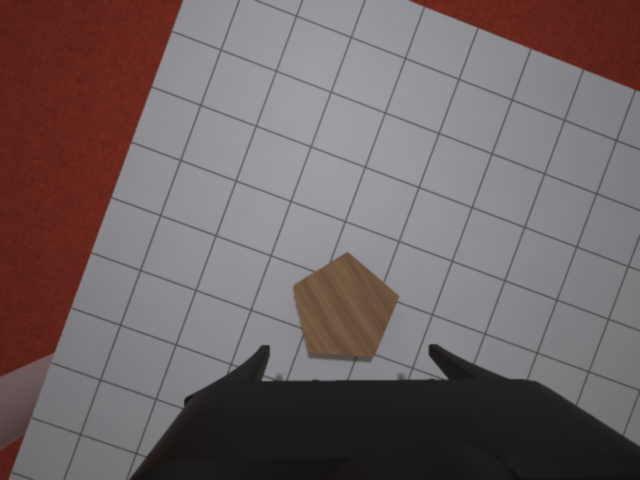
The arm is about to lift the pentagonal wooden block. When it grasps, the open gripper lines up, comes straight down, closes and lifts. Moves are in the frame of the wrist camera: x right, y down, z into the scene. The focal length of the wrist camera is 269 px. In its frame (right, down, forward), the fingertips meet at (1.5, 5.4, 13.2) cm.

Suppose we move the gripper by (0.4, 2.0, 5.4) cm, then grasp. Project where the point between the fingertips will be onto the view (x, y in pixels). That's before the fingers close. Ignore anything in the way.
(346, 347)

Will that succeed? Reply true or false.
true
